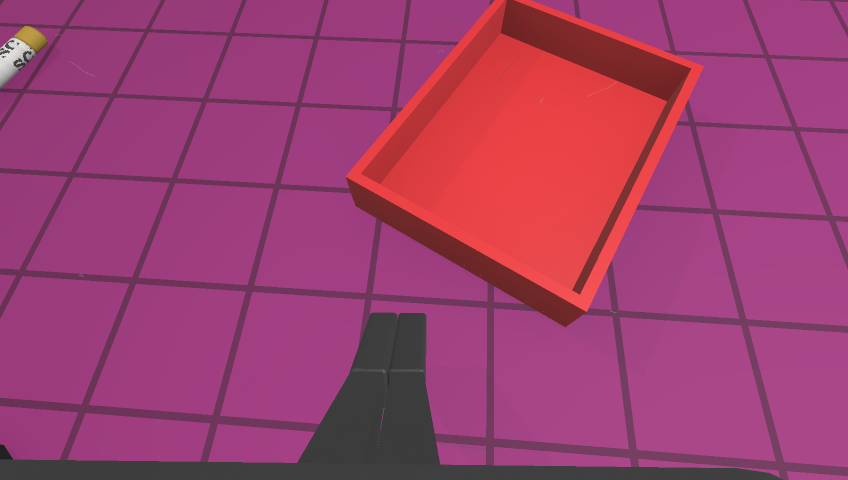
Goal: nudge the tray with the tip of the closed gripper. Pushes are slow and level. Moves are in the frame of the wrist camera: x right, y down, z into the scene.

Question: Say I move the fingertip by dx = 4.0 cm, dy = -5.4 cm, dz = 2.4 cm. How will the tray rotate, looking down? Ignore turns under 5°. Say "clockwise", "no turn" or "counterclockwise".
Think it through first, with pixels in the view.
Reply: The push goes from (398, 327) to (506, 171).
In the view, it goes mostly up.
The center of mass is at (527, 142). Projected to the push's height, it's at (532, 128).
The push's line passes through the center of mass.
Pushing up, through the center of mass, slides it with almost no turn.
Answer: no turn

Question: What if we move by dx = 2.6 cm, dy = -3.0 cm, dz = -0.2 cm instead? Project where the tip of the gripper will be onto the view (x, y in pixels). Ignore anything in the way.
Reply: (481, 234)

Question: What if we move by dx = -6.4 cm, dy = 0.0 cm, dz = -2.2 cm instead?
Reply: (153, 345)

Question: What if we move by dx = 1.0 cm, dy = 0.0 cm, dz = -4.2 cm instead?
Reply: (431, 369)

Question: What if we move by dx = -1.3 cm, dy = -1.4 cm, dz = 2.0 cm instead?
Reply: (366, 277)

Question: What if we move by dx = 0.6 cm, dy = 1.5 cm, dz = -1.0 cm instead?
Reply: (416, 384)
